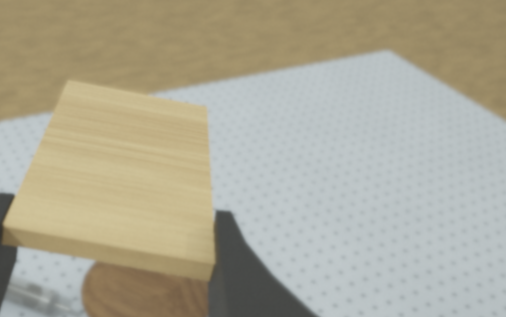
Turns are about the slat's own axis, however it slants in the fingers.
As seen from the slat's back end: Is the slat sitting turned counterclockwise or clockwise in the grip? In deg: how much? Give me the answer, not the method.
clockwise, 7°

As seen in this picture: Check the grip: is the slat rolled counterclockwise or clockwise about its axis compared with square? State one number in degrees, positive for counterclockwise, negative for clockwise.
-7
